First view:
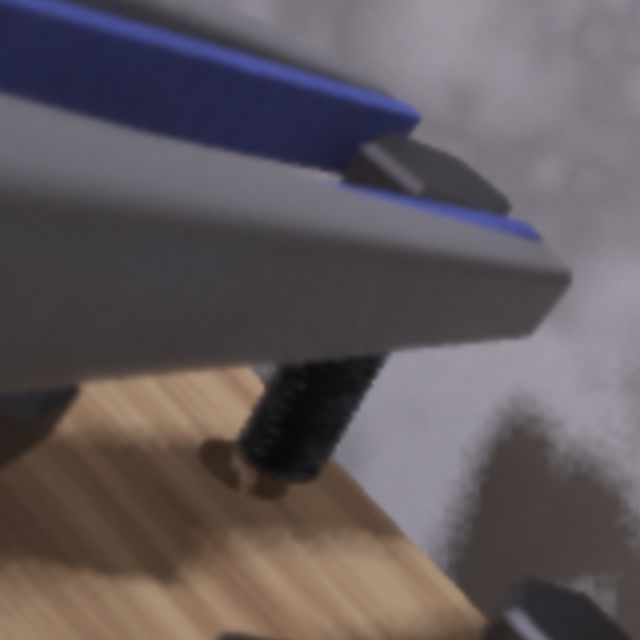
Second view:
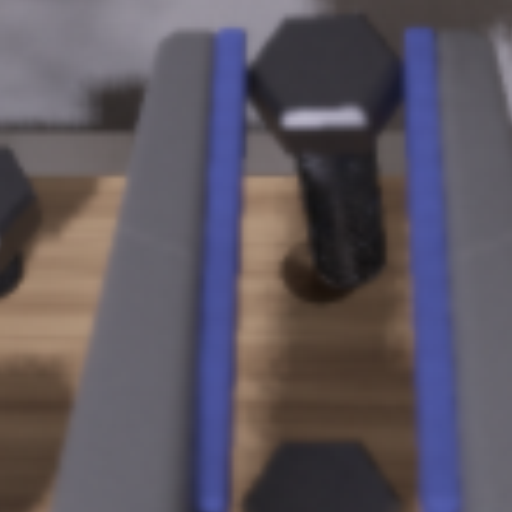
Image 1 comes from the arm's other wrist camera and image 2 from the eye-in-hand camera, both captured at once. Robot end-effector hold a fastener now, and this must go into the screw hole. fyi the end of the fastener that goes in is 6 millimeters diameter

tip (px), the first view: (276, 460)
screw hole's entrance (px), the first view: (244, 469)
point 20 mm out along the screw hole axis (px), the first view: (403, 257)
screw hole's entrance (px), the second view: (321, 269)
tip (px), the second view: (349, 258)
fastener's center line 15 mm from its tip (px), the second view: (334, 146)
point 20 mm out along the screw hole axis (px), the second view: (321, 106)
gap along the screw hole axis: 2.9 mm
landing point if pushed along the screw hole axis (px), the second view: (349, 279)
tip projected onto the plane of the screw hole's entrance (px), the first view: (253, 490)

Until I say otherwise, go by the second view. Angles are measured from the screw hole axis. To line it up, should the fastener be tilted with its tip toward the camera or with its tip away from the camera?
Tilt it 4° with its tip toward the camera.

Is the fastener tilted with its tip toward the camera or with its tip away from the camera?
It's tilted 4° with its tip away from the camera.

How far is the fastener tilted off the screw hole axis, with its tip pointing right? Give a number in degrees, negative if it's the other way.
5

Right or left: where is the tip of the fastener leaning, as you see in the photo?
right
